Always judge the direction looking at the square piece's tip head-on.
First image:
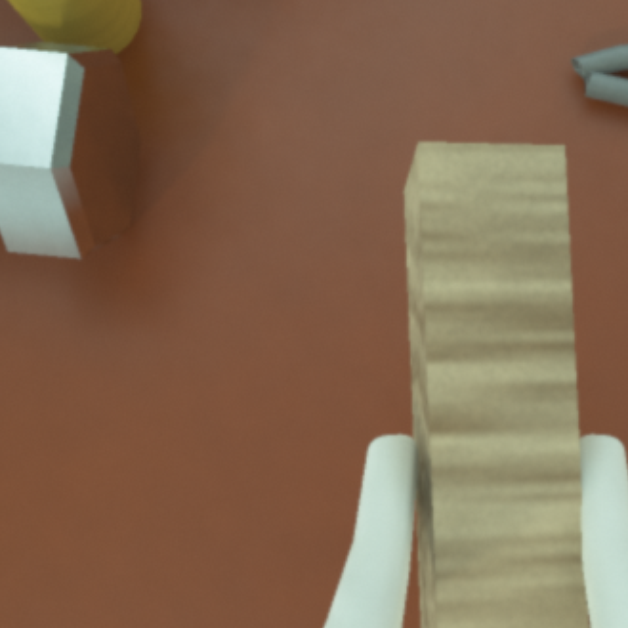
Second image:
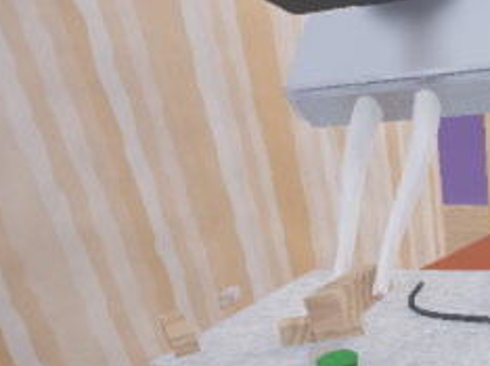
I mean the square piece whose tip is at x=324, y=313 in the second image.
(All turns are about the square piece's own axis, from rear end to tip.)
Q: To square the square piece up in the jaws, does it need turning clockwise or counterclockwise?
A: Clockwise
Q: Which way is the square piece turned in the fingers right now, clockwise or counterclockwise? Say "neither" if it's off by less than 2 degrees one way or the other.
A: Counterclockwise
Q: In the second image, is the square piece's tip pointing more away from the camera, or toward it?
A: Toward
